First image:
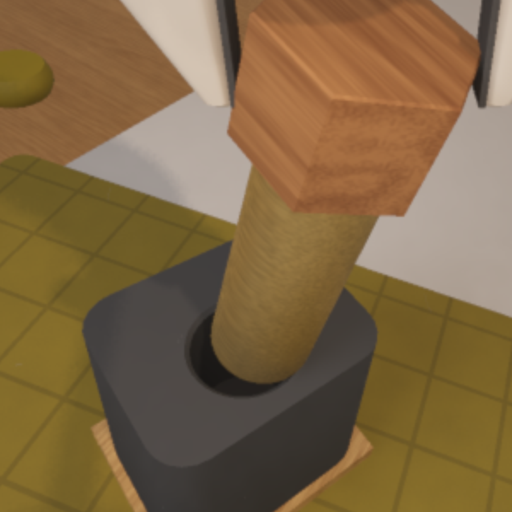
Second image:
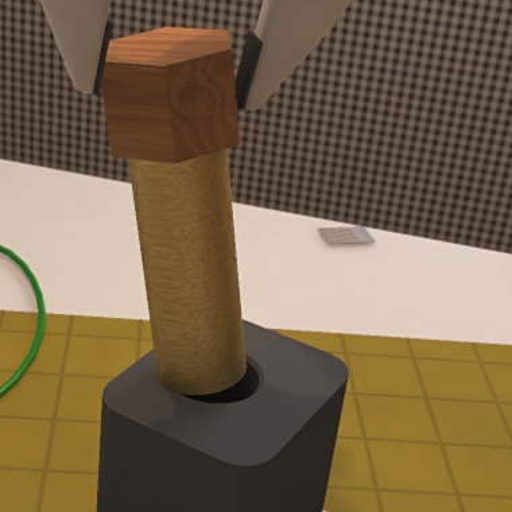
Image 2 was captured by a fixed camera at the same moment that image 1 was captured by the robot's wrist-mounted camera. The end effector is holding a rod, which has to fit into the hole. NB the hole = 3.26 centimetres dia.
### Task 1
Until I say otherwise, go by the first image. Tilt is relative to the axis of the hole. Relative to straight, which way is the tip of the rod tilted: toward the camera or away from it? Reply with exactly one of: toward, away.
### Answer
away

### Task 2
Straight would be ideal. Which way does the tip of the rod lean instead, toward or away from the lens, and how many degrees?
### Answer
Away from the lens, 7°

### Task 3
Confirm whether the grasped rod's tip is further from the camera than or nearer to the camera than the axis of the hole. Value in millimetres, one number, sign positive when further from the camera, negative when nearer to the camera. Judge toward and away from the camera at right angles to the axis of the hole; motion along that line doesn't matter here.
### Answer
1.2

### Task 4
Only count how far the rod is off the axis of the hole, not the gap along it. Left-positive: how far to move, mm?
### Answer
5.0 mm

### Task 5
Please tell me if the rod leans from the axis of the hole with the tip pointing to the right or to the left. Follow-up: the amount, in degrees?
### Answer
left, 9°

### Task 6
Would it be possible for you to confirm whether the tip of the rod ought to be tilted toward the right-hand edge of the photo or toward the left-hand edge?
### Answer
It ought to be tilted toward the right-hand edge.
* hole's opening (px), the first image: [245, 344]
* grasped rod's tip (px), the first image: [262, 334]
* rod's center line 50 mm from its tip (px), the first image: [299, 236]
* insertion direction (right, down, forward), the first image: [-0.13, 0.74, 0.66]
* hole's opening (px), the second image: [212, 372]
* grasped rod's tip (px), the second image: [201, 370]
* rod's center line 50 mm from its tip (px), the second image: [186, 236]
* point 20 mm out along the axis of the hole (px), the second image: [218, 323]
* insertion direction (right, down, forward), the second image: [-0.10, 0.85, 0.51]
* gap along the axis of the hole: 3.0 mm
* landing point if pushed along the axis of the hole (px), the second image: [200, 377]
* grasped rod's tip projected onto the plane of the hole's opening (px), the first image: [262, 340]
